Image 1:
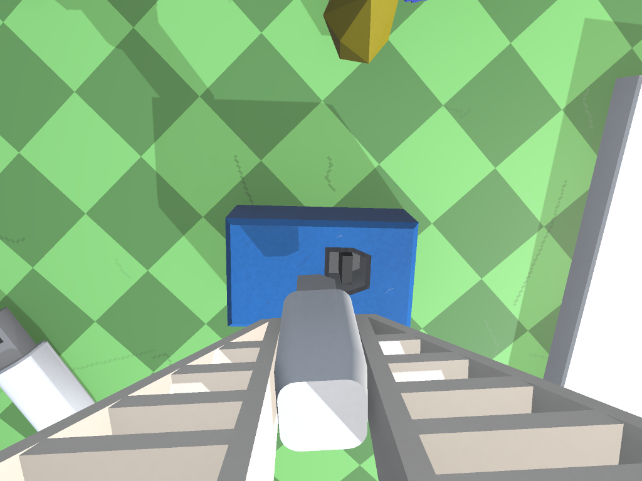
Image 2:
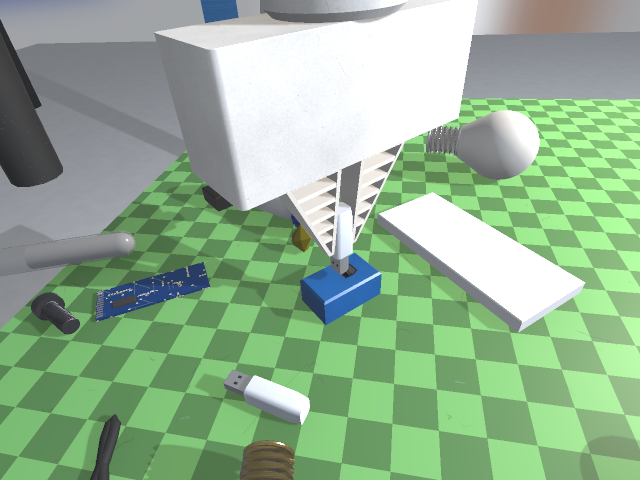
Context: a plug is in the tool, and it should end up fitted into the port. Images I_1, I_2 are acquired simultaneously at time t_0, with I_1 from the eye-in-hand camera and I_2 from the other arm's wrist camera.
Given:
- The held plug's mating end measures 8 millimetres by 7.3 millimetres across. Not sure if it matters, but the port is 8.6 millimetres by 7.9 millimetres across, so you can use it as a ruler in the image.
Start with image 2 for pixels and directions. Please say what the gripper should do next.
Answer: Roll the plug 4 degrees clockwise, as seen from its tail end. Shift the plug 3.7 mm to the right and 6.0 mm away from the viewer. Then slide it straight in.
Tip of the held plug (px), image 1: (317, 293)
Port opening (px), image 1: (347, 271)
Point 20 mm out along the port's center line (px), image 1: (356, 307)
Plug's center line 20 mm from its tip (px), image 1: (319, 337)
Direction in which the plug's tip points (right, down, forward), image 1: [-0.02, -0.24, 0.97]
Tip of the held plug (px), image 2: (340, 268)
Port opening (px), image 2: (347, 270)
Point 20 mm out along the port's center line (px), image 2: (346, 243)
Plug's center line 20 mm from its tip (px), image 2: (339, 240)
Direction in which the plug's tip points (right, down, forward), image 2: [0.05, 0.79, 0.61]
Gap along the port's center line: 6.5 mm
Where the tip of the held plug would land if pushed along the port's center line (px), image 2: (340, 277)
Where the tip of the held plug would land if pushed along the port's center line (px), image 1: (316, 282)
